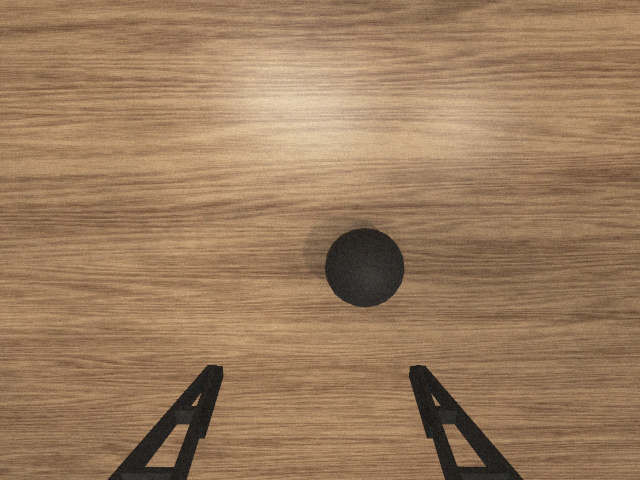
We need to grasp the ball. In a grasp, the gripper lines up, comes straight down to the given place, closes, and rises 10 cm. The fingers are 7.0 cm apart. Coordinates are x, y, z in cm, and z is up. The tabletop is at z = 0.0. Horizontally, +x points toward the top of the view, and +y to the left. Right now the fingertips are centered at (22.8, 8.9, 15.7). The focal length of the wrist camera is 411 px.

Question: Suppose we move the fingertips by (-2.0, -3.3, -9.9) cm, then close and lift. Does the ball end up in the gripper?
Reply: No.

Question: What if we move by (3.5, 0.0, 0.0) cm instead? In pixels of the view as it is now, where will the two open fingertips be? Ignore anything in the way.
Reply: (214, 290) and (417, 290)

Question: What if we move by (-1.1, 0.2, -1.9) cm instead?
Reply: (230, 360) and (392, 360)
